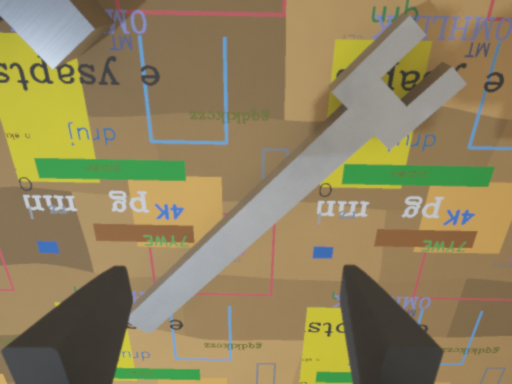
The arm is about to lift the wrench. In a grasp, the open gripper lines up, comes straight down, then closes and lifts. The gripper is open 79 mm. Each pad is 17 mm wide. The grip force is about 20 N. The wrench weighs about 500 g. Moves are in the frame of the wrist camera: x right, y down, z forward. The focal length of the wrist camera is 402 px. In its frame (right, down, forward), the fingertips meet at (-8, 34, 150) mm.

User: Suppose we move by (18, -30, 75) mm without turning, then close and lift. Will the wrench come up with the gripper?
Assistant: No

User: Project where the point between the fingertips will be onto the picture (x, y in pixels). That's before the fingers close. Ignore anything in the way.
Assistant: (273, 199)

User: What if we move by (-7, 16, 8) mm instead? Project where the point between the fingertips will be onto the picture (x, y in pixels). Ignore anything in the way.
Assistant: (218, 318)

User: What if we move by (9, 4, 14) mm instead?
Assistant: (259, 284)
